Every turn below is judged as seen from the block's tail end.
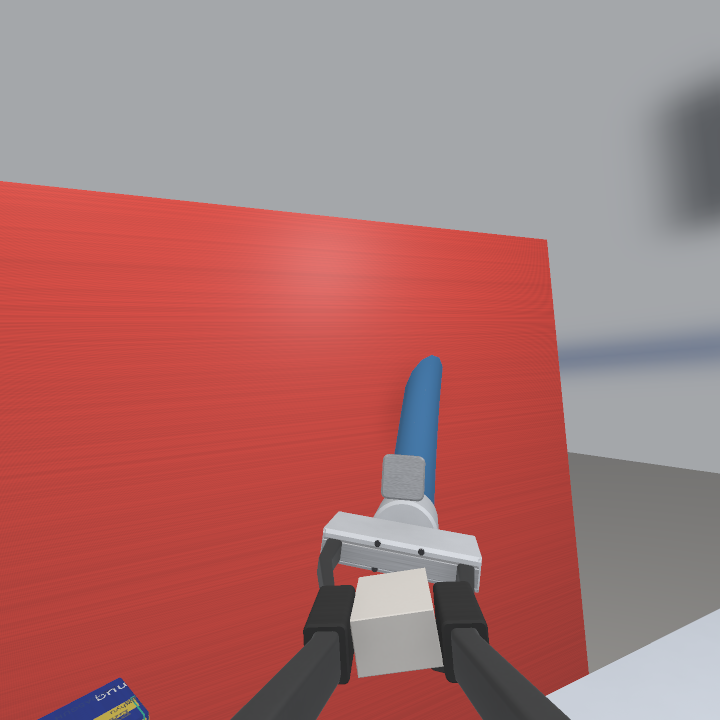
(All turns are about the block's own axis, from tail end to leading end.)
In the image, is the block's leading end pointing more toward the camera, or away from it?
away
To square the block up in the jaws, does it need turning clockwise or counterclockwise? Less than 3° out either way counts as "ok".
clockwise
